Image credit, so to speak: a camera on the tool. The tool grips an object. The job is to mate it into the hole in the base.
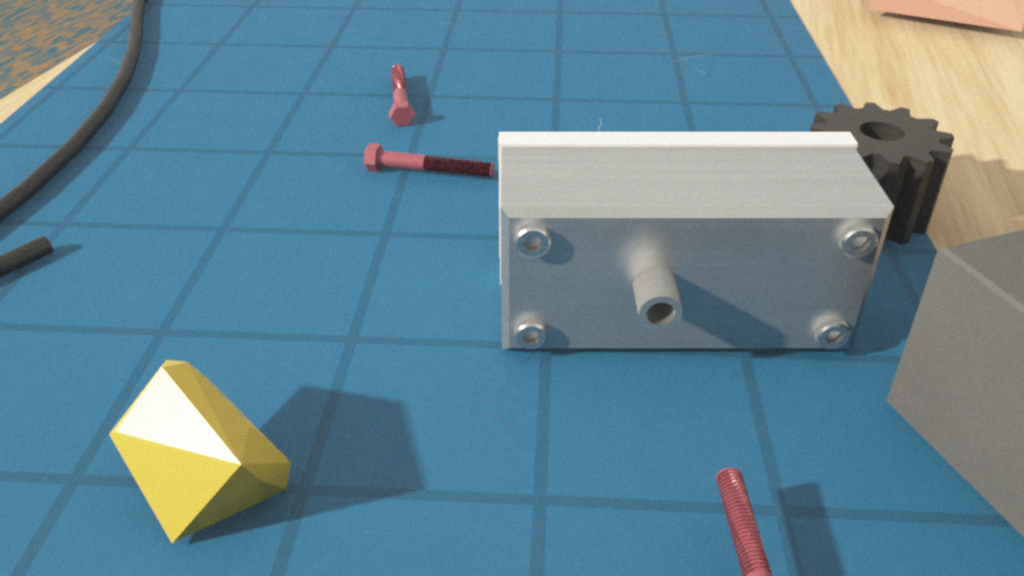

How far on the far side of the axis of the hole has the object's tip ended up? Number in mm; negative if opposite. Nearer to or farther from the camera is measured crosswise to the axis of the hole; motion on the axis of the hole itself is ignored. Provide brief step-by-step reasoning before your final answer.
Tip at [728, 475], hole at [660, 313]
Gap along the axis ≈ 28.4 mm
Pushed straight in, it lands at [697, 353]
Its miss has a component of 46.5 px to the far side
Scale that way ≈ 4.39 px/mm
Offset = 46.5 / 4.39 = 10.6 mm
So: +10.6
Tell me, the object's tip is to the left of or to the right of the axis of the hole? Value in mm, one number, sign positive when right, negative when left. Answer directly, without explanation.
+4.5
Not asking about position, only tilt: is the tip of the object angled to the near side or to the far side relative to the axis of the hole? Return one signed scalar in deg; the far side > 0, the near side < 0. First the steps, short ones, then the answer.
Tip at [728, 475]
10 mm back along its center line: [744, 531]
If it were straight, that would be at [742, 529]
The difference has a component of 2.8 px to the far side
At about 4.45 px/mm, that's 2.8 / 4.45 = 0.6 mm
Its tail end leans asin(0.6 / 10) = 3° that way, so its tip points to the near side
So: -3
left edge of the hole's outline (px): [646, 317]
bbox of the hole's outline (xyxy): [646, 302, 674, 324]
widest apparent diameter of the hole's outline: 29 px
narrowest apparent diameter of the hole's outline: 22 px
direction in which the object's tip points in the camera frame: [-0.04, -0.63, 0.77]
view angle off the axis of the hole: 39 degrees
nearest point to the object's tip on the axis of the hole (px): [686, 433]
